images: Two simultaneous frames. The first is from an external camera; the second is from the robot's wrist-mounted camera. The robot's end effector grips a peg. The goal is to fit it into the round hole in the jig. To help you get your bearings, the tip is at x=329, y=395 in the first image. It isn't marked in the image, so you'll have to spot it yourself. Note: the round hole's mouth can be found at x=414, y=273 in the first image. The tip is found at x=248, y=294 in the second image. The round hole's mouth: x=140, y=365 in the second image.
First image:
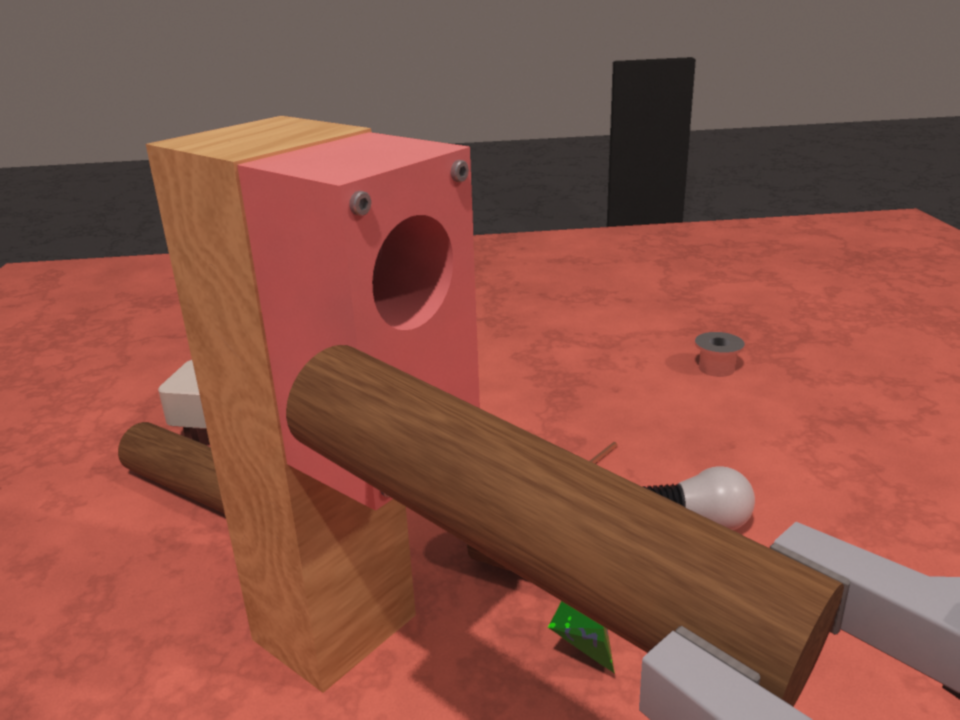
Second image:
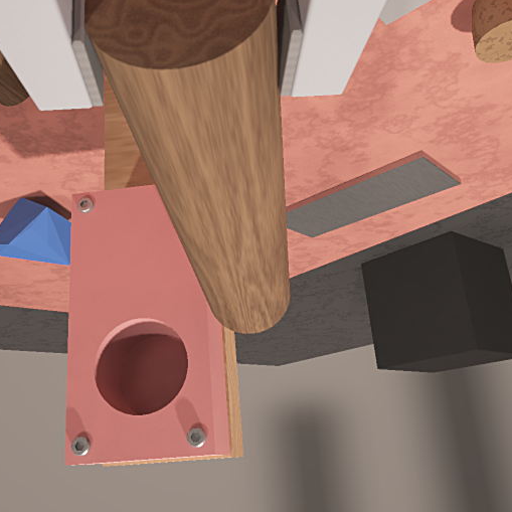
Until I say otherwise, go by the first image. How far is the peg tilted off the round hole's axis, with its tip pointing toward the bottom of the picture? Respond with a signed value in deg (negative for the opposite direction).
-4

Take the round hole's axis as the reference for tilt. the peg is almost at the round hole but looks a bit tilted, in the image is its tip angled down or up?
its tip is angled up.

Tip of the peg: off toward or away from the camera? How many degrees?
Toward, 2°

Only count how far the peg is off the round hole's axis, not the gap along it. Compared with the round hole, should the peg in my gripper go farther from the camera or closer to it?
It should go farther from the camera.

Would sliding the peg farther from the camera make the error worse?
No

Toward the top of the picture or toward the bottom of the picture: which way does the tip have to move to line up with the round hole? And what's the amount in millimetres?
37.3 mm up

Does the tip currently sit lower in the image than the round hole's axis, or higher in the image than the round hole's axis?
lower

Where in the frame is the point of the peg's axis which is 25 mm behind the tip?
x=401, y=434

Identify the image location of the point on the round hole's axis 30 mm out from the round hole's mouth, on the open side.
x=501, y=297

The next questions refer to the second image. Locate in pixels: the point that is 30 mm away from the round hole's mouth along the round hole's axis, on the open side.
x=112, y=350

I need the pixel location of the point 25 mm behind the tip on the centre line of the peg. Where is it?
x=241, y=264

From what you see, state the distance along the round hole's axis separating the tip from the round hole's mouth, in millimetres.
4.9

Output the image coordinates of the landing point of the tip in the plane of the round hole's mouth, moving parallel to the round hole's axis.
x=250, y=297

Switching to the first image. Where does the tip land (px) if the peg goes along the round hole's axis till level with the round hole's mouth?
x=316, y=390
